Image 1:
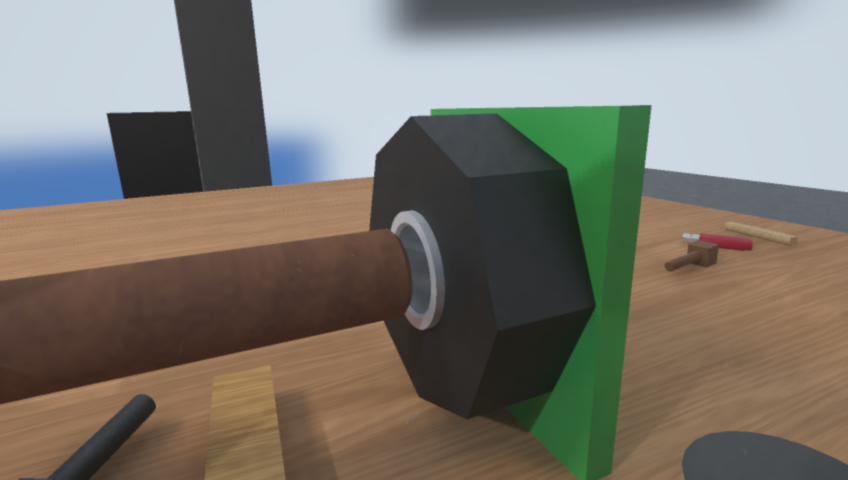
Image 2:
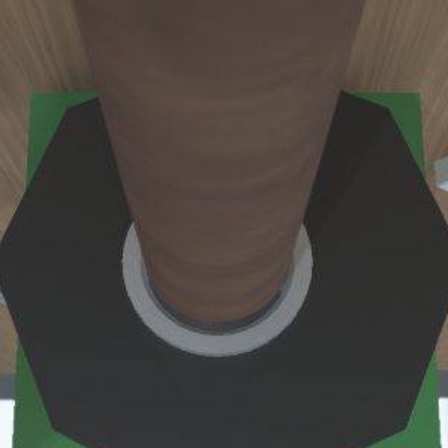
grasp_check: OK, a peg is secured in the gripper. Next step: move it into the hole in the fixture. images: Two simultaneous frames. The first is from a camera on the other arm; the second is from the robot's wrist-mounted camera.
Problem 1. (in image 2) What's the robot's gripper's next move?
It's lined up and straight, so slide it straight in.
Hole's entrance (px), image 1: (410, 270)
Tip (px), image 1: (397, 271)
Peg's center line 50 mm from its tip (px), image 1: (239, 299)
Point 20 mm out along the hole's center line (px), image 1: (353, 280)
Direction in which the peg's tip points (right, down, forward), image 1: [0.91, -0.14, 0.39]
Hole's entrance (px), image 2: (217, 260)
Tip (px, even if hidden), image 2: (217, 254)
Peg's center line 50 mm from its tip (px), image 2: (217, 135)
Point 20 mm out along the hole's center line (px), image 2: (217, 225)
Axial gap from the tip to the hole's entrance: 4.8 mm
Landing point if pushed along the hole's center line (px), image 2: (217, 262)
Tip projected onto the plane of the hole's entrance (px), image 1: (410, 269)
